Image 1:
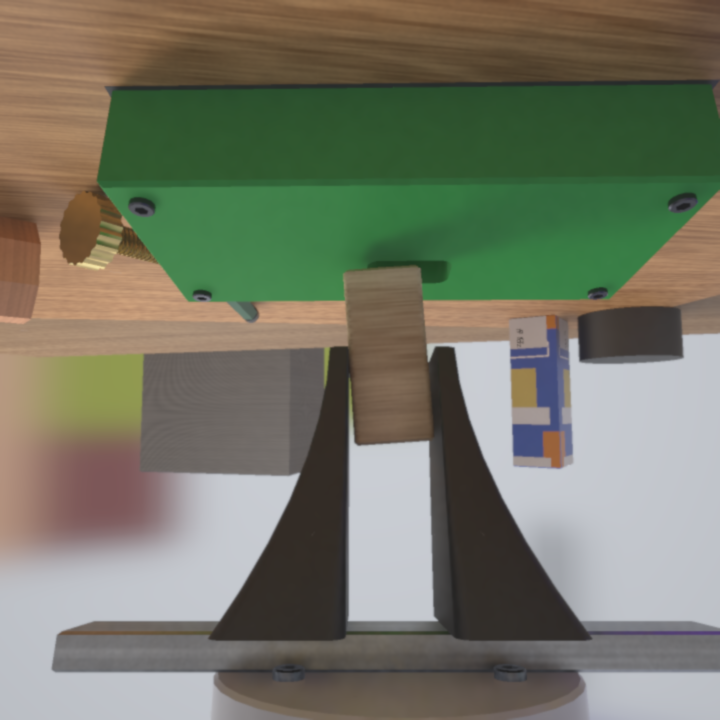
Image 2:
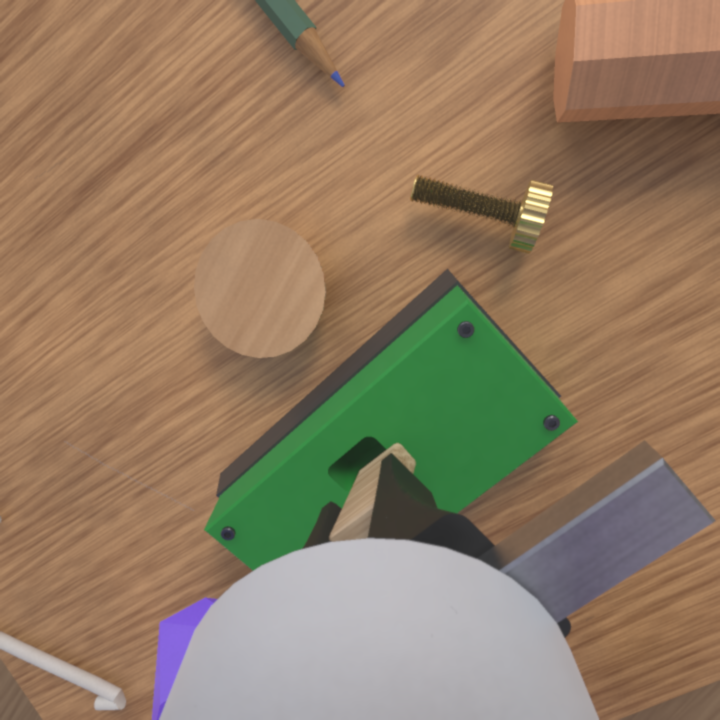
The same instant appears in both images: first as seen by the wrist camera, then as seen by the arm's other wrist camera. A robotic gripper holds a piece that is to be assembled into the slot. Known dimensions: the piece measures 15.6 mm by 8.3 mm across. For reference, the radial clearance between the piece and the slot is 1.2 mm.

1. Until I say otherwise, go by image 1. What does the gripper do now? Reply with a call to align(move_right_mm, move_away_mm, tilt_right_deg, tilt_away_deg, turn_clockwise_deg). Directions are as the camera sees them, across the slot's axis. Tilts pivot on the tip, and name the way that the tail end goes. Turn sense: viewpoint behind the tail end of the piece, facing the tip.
align(5.8, 5.4, -3, -11, -1)

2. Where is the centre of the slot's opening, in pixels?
(408, 272)

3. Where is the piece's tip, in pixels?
(381, 272)

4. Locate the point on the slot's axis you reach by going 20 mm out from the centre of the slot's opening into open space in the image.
(411, 360)

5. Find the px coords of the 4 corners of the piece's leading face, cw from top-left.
(346, 269), (417, 265), (414, 275), (346, 279)

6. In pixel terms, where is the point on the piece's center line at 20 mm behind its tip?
(388, 368)

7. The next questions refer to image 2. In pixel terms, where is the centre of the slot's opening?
(359, 464)

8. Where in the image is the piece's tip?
(387, 467)

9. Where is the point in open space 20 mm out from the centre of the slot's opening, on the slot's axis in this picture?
(357, 504)

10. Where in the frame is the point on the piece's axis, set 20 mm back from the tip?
(375, 501)

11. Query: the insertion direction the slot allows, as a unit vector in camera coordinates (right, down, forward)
[0.03, -0.32, 0.95]

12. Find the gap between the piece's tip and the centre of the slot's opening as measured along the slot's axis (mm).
3 mm

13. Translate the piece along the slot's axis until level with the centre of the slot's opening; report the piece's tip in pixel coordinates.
(387, 463)

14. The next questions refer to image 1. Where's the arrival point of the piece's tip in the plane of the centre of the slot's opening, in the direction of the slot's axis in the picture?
(380, 261)

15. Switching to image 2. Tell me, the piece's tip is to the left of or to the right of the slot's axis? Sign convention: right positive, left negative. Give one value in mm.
8

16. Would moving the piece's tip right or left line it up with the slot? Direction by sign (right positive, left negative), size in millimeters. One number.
-8
